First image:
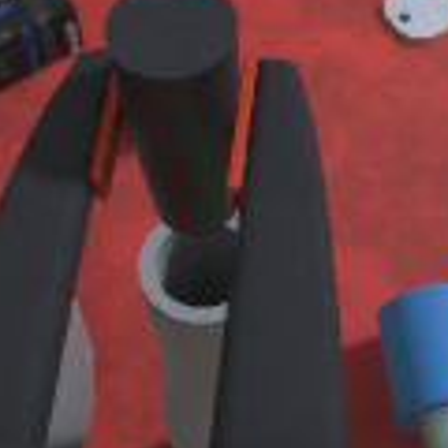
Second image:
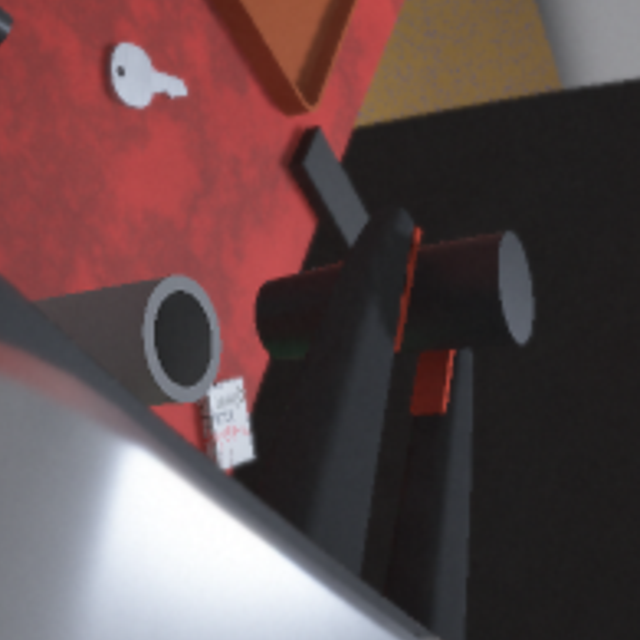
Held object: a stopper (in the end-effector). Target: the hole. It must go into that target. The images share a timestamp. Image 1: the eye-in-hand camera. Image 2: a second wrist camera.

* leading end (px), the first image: [196, 199]
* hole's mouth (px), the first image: [203, 263]
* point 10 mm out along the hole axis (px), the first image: [198, 230]
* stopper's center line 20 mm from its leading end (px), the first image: [183, 110]
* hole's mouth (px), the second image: [184, 338]
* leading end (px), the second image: [276, 319]
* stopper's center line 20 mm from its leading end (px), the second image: [405, 301]
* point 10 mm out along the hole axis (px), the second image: [238, 332]
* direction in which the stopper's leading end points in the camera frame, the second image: [-0.94, 0.09, 0.32]
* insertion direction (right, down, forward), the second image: [-0.94, 0.08, 0.32]
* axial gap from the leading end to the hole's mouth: 16.0 mm
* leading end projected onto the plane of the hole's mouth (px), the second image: [187, 330]
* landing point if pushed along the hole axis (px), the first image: [204, 254]
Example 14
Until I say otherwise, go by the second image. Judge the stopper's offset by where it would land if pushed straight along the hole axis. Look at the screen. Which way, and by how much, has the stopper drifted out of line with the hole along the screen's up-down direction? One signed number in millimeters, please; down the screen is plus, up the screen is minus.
-1.2 mm
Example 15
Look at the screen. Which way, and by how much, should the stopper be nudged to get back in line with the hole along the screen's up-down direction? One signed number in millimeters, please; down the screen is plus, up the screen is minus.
+1.2 mm
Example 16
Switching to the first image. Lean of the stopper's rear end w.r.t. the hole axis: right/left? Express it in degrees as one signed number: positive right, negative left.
-1
